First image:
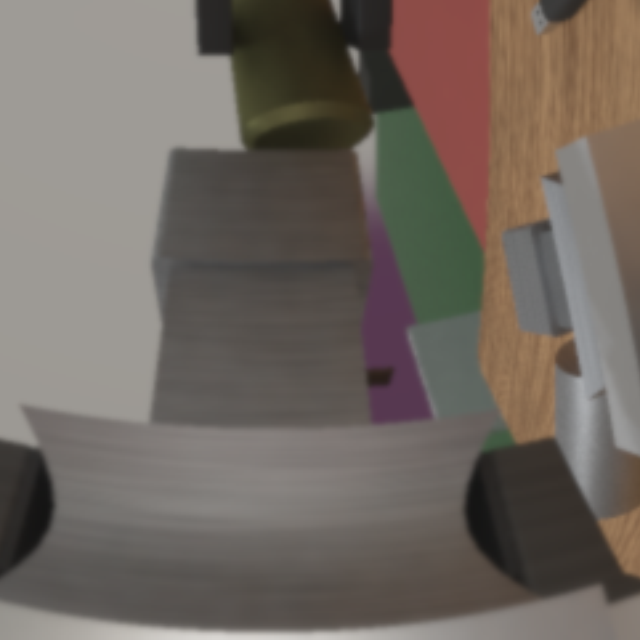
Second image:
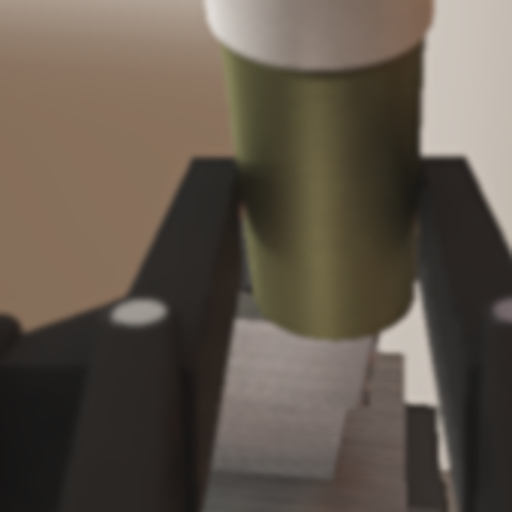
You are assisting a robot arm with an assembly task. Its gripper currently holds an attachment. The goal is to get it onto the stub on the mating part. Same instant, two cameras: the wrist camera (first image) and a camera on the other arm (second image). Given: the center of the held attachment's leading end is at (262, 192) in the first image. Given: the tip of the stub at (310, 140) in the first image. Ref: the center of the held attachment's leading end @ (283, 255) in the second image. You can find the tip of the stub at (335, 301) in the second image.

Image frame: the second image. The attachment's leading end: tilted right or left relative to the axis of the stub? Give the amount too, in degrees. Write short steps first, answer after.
Leading end at (283, 255)
50 mm back along its center line: (264, 416)
If it were straight, that would be at (298, 411)
The difference has a component of 34.0 px left
At about 5.52 px/mm, that's 34.0 / 5.52 = 6.2 mm
Its tail end leans asin(6.2 / 50) = 7° that way, so its leading end points right
Final answer: right, 7°
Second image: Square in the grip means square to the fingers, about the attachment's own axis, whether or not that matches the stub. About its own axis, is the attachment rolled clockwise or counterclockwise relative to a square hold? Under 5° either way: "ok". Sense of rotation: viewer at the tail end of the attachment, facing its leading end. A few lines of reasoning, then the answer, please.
Across its leading end, its midline runs from (181, 247) to (384, 264)
Square in the fingers, that would run from (181, 247) to (384, 264)
So it's rolled about 0°
Final answer: ok
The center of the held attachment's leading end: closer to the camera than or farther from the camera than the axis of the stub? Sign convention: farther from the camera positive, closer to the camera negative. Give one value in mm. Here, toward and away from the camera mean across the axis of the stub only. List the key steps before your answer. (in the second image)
The second image: leading end at (283, 255), stub at (335, 301)
The first image: leading end at (262, 192), stub at (310, 140)
Let g be the gap along the axis, d the offset away from the second image's camera, and s the offset to the right in the second image
s ≈ -7.2 mm
In the second image it looks -7.2 mm out along the axis: 0.53 g - 0.85 d - 0.03 s = -7.2
In the first image it looks 7.6 mm out along the axis: 0.75 g + 0.63 d + 0.2 s = 7.6
Solving: g = 3.1 mm, d = 10.7 mm
Final answer: +10.7
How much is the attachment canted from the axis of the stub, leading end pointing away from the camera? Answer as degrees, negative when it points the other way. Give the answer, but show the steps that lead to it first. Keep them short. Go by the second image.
Leading end at (283, 255)
50 mm back along its center line: (264, 416)
If it were straight, that would be at (298, 411)
The difference has a component of 3.0 px closer to the camera
At about 5.09 px/mm, that's 3.0 / 5.09 = 0.6 mm
Its tail end leans asin(0.6 / 50) = 1° that way, so its leading end points farther from the camera
Final answer: +1
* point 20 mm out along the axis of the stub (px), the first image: (332, 229)
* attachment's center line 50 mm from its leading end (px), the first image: (260, 450)
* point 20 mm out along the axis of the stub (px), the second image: (338, 369)
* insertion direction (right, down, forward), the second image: [-0.02, -0.68, -0.73]
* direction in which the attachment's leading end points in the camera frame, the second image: [0.10, -0.70, -0.71]
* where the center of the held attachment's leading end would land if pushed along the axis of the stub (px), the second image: (282, 244)
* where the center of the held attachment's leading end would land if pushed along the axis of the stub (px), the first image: (260, 179)
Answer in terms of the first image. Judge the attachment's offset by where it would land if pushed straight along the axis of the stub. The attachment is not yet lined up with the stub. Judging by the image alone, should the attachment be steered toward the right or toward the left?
Toward the right
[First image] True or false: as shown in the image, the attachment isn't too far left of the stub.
False
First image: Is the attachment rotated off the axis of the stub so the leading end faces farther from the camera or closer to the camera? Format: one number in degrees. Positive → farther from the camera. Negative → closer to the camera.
+2
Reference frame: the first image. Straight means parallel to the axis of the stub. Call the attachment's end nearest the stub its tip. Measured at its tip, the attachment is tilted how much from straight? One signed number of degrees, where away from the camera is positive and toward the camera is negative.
+2°
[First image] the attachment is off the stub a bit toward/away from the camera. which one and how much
away, 8.4 mm
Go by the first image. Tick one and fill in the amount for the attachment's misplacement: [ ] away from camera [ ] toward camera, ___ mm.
Away from camera, 8.4 mm
